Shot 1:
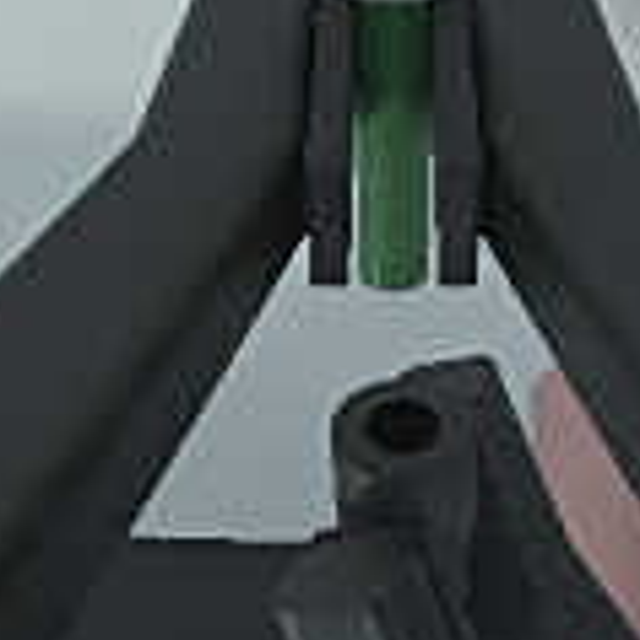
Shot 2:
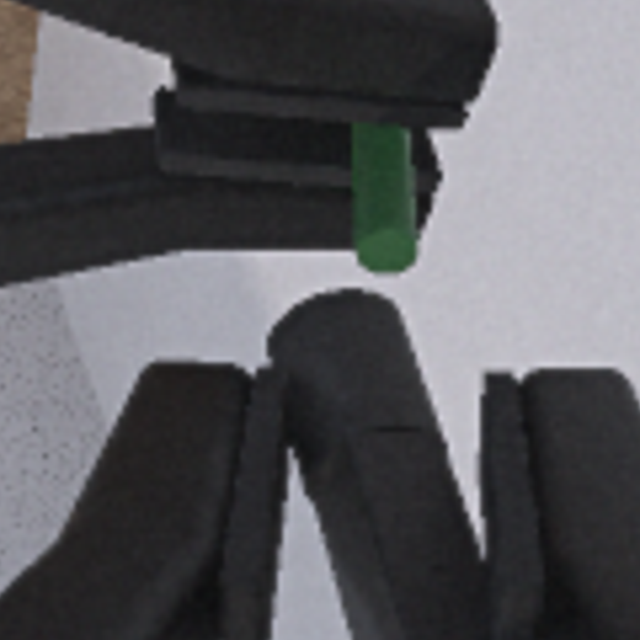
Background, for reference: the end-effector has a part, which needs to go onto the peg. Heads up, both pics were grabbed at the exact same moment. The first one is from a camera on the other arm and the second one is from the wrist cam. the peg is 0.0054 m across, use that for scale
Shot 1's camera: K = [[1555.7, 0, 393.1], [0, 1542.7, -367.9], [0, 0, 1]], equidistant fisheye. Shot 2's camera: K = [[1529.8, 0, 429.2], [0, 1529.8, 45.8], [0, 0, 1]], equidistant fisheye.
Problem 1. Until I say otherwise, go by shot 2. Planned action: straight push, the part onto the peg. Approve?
Not yet. Tilt the part's back end 12 degrees left and 3 degrees closer to the camera, pivoting on its leading end. Move the part 4.6 mm right and 2.1 mm farther from the camera. Then push it straight on.
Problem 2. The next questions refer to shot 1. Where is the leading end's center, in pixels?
(402, 426)
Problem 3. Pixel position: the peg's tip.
(393, 274)
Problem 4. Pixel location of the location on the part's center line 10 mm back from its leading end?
(404, 504)
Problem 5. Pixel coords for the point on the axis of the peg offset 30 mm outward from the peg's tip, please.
(393, 563)
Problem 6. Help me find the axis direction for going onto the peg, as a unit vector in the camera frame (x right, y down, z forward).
[0.00, -0.99, -0.13]
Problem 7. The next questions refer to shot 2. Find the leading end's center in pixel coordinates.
(334, 333)
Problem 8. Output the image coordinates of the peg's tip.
(387, 253)
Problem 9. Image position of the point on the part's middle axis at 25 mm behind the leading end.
(417, 602)
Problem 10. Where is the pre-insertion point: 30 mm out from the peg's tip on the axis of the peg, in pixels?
(406, 546)
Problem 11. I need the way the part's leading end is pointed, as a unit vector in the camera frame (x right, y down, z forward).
[-0.26, -0.61, 0.75]
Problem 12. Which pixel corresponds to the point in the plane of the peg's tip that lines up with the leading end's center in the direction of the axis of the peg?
(331, 237)
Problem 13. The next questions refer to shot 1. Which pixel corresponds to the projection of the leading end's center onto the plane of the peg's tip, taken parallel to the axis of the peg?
(403, 309)
